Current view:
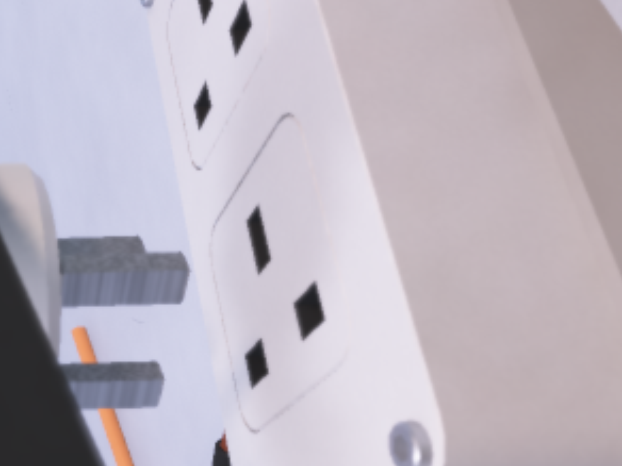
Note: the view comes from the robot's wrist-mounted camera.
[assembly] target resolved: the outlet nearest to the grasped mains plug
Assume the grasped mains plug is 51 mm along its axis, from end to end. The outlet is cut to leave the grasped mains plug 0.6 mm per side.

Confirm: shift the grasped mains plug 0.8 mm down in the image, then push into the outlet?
No. That move goes the wrong way. Roll the grasped mains plug 24° clockwise, as seen from its rear end. Shift the grasped mains plug 0.8 mm up in the image. Then push it straight in.
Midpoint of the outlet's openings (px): [267, 282]
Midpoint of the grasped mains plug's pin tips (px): [156, 291]
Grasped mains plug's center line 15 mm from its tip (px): [59, 293]
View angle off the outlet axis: 69°
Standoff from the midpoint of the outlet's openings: 17.4 mm
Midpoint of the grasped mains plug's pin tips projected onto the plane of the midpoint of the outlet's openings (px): [269, 287]
